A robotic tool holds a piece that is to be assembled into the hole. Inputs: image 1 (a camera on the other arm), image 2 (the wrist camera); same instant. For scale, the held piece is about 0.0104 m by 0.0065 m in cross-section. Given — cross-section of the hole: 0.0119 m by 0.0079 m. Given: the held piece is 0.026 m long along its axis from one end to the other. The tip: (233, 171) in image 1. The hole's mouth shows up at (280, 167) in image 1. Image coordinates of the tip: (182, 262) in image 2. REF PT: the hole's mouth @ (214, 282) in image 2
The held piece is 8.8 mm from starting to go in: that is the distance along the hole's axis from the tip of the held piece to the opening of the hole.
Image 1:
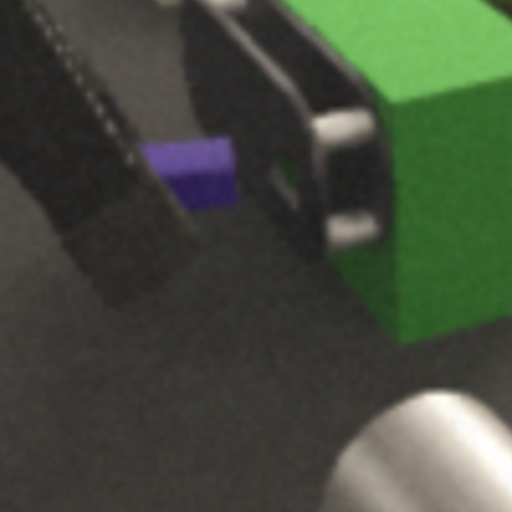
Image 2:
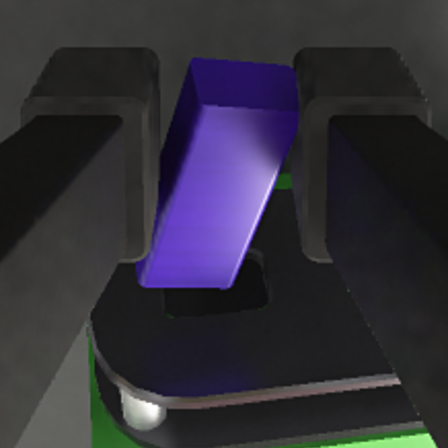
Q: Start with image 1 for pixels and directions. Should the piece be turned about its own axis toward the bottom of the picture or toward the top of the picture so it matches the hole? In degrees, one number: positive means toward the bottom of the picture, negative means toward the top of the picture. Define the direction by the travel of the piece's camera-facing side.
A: 2.7

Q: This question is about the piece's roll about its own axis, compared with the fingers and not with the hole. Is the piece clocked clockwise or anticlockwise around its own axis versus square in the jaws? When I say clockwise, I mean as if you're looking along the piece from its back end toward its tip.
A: Anticlockwise

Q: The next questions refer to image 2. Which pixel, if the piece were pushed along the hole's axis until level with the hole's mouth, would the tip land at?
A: (184, 311)

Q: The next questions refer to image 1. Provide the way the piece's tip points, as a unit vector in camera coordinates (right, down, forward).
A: [0.99, -0.09, 0.07]

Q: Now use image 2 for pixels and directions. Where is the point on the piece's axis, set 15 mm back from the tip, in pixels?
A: (218, 166)

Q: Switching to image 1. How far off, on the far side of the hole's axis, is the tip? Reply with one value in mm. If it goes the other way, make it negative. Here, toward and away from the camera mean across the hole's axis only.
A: -5.1

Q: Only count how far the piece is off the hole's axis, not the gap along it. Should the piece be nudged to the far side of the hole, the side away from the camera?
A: Yes

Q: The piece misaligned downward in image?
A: No

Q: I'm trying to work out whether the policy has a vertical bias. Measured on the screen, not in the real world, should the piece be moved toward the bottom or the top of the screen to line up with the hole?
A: Bottom

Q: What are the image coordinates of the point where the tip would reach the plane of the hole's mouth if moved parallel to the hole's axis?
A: (289, 158)

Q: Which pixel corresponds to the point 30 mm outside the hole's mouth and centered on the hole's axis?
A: (87, 213)

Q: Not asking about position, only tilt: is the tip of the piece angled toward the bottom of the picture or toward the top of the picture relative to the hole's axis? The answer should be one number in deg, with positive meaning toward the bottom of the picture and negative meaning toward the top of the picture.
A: 7.3

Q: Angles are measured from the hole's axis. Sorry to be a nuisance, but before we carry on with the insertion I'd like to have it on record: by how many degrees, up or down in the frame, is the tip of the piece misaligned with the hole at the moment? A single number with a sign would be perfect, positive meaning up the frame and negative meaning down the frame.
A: -7.3°

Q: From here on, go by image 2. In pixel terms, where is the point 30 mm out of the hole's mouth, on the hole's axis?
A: (212, 93)

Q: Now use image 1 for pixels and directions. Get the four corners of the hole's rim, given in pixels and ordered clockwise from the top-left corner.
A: (265, 127), (294, 161), (297, 208), (267, 173)

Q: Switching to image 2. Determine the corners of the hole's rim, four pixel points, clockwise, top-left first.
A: (160, 260), (260, 249), (271, 305), (166, 317)

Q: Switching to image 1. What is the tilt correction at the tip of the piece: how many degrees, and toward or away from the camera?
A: 13.2° away from the camera

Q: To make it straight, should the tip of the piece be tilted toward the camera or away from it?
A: The tip should be tilted 13.2° away from the camera.

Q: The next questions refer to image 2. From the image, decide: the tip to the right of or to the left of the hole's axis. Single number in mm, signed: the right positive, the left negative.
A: -3.5

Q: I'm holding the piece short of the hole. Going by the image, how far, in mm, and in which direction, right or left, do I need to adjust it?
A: 3.5 mm, right
